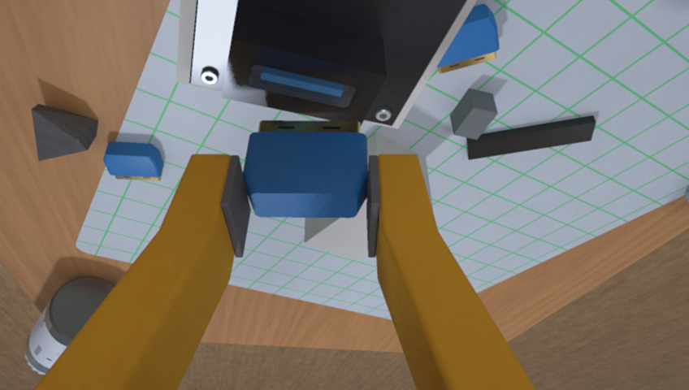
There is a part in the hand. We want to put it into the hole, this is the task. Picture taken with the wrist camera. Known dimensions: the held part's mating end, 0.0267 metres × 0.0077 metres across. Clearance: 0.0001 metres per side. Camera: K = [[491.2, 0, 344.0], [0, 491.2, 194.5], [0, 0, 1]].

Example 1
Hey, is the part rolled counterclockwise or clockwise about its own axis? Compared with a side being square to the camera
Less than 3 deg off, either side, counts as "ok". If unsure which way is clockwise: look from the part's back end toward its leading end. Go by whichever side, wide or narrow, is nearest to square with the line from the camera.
counterclockwise
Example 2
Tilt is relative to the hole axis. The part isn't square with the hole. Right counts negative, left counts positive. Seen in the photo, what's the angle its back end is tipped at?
2°
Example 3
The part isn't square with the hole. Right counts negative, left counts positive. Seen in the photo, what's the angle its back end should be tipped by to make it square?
-2°
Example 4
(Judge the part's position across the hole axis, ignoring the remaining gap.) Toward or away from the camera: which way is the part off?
Away from the camera
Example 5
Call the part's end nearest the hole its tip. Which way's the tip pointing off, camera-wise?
Away from the camera.
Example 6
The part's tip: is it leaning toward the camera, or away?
away
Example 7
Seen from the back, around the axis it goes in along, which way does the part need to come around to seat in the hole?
Clockwise
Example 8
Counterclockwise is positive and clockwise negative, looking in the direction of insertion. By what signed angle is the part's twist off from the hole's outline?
+18°
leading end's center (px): (310,130)
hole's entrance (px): (302,87)
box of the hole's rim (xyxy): [247, 63, 356, 108]
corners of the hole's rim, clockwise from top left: (252,63), (356,87), (347,108), (247,86)
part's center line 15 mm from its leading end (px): (307,173)
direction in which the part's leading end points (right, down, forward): [0.01, -0.79, 0.61]
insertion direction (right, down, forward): [-0.02, -0.83, 0.56]
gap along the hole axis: 5.7 mm
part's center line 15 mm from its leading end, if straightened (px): (309,175)
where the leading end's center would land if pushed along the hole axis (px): (310,114)
